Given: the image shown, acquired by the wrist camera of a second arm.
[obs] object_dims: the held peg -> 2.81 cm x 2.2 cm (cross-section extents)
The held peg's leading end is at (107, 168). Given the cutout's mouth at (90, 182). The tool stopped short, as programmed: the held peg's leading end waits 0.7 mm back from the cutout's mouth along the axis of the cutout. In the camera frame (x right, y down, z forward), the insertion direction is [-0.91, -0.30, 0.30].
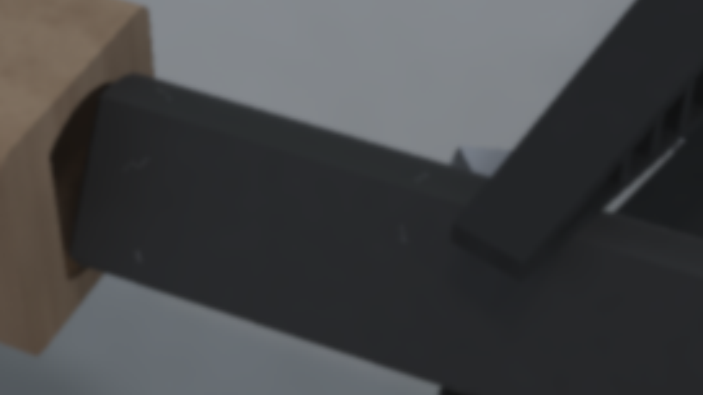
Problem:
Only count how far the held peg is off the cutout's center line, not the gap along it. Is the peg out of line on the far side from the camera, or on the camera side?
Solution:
On the far side from the camera, 2 mm.

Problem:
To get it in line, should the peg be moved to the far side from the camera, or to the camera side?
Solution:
To the camera side, 2 mm.

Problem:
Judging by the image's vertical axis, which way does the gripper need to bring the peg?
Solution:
Down

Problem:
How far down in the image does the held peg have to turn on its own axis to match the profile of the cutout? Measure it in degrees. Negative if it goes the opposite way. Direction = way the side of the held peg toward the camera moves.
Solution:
+32

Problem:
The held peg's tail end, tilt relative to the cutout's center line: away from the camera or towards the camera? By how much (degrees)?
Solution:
0°

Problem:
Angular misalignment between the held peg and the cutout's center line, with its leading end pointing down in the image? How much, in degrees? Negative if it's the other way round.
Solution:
+1

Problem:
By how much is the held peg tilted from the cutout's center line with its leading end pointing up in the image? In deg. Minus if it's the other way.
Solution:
-1
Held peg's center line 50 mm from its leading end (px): (441, 273)
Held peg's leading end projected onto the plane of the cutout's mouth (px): (103, 167)
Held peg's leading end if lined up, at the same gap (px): (95, 183)
